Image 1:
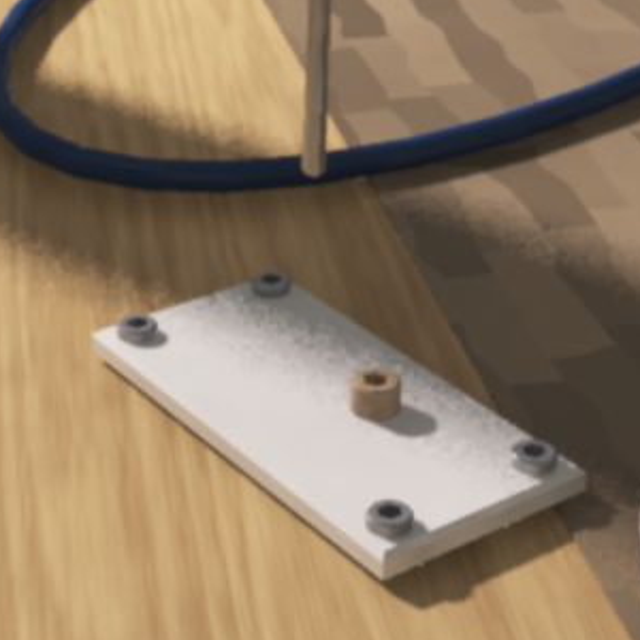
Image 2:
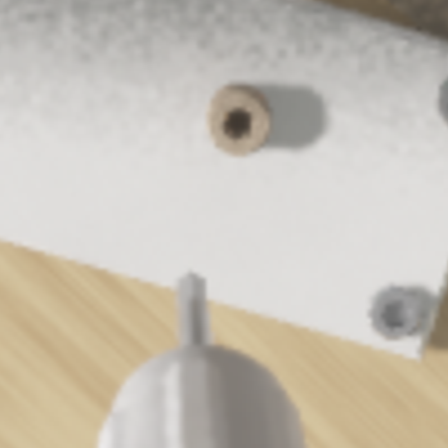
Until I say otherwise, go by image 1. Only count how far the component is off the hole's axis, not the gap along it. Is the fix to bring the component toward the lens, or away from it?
Away from the lens, 4.5 mm.

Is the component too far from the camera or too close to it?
Too close to the camera, by 4.5 mm.

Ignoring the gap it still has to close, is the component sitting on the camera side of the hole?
Yes

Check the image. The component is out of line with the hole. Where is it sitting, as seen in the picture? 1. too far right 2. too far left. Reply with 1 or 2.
2

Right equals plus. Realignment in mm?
9.7 mm

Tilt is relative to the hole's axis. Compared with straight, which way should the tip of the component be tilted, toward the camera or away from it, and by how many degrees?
Toward the camera, 2°

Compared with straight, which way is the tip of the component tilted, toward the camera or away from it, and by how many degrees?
Away from the camera, 2°

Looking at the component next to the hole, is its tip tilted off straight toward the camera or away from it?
Its tip is tilted off away from the camera.
